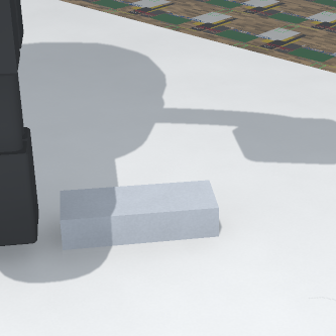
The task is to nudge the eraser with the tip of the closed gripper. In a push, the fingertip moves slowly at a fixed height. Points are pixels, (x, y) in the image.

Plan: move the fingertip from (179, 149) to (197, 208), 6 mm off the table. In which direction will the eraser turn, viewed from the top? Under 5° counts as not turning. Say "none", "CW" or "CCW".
CW
